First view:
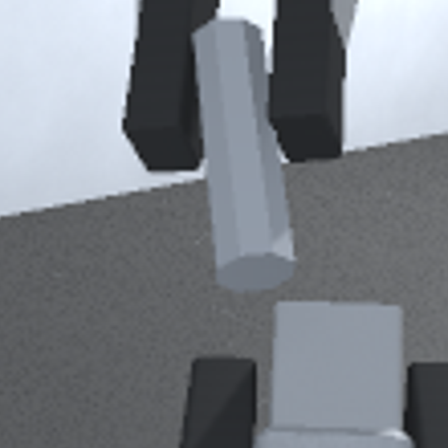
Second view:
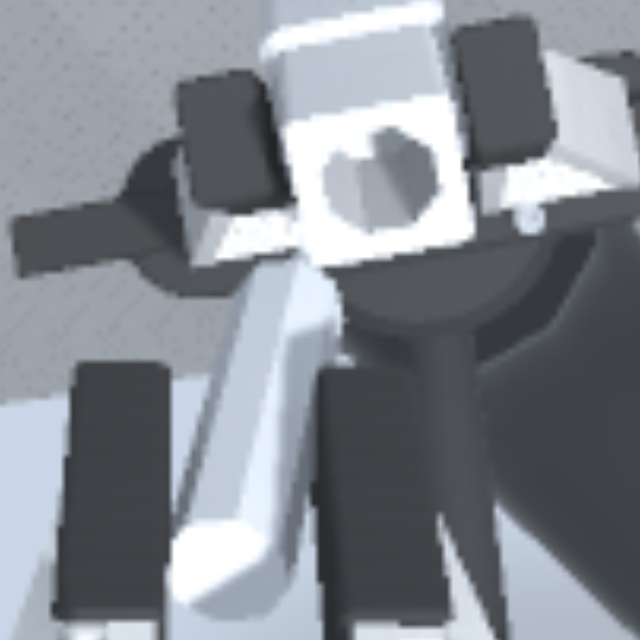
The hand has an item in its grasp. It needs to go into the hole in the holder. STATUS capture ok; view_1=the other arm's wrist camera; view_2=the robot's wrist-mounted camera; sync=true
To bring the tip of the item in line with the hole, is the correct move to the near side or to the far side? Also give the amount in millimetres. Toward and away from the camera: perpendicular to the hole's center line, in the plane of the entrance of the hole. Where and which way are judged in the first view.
Far side, 9.0 mm

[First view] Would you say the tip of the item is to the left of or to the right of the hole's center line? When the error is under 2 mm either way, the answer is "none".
Left

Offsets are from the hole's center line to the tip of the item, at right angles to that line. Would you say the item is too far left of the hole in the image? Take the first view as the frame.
Yes

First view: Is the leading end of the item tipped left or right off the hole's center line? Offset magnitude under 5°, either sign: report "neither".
Right

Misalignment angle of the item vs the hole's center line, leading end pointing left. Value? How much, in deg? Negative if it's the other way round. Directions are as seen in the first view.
-10.0

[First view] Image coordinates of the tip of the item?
(255, 273)

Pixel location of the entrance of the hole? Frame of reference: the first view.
(336, 329)

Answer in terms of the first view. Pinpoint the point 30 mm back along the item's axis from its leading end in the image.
(231, 70)

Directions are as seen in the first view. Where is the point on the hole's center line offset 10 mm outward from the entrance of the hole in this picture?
(338, 257)

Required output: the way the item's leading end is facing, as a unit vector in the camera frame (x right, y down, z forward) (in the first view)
[0.15, 0.78, -0.60]

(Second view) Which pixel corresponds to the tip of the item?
(289, 305)

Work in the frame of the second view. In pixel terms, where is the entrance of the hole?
(380, 182)

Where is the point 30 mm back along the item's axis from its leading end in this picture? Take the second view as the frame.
(236, 525)

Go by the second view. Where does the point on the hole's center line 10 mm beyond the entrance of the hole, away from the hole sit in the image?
(389, 240)

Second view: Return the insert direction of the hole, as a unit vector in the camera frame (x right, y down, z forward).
[-0.02, -0.42, 0.91]

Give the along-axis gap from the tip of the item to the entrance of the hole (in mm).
2.6 mm

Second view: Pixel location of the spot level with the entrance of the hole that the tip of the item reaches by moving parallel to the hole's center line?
(288, 290)

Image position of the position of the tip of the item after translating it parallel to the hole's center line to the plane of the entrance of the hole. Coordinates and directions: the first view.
(254, 292)

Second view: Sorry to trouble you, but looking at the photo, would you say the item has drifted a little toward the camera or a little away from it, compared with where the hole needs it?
away
